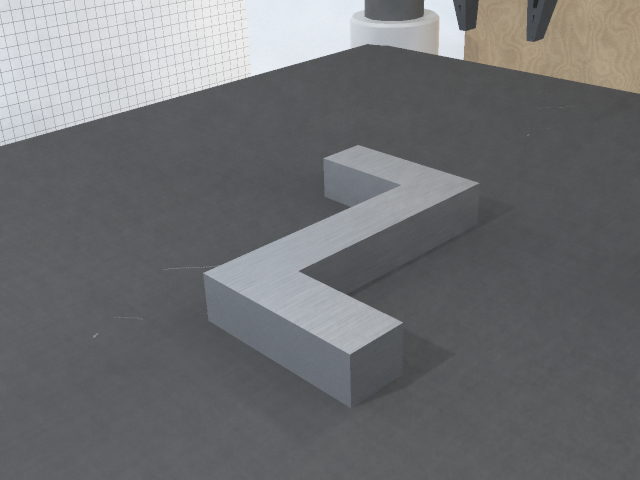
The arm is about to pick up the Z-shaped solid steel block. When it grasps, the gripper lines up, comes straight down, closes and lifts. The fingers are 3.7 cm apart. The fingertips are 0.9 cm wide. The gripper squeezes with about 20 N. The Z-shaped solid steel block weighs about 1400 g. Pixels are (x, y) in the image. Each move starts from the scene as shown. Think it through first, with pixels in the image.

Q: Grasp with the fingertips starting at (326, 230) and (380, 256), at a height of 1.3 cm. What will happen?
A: Way in: clear.
The fingers overlap it by 1.0 cm from their tips.
Width at the pads: 2.8 cm
Once gripped, the pads press on it head-on.
Weight: about 1400 g
Center of mass: (355, 246), 0.2 cm horizontally from the middle of where it's gripped
The pads can hold that.
Answer: It's held firmly, and lifts cleanly.

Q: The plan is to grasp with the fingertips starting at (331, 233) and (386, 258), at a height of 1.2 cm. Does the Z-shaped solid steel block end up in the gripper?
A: Way in: clear.
The fingers overlap it by 1.1 cm from their tips.
Width at the pads: 2.8 cm
Once gripped, the pads press on it head-on.
Weight: about 1400 g
Center of mass: (355, 246), 0.1 cm horizontally from the middle of where it's gripped
The pads can hold that.
Answer: Yes

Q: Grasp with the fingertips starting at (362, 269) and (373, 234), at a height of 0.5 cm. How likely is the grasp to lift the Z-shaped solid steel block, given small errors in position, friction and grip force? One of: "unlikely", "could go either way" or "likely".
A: Way in: a finger hits the Z-shaped solid steel block at (350, 237).
Answer: unlikely

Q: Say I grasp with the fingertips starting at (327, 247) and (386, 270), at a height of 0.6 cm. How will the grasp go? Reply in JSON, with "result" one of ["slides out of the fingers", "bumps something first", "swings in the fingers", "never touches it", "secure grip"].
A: Way in: clear.
The fingers overlap it by 1.7 cm from their tips.
Width at the pads: 2.8 cm
Once gripped, the pads press on it head-on.
Weight: about 1400 g
Center of mass: (355, 246), 0.2 cm horizontally from the middle of where it's gripped
The pads can hold that.
Answer: {"result": "secure grip"}
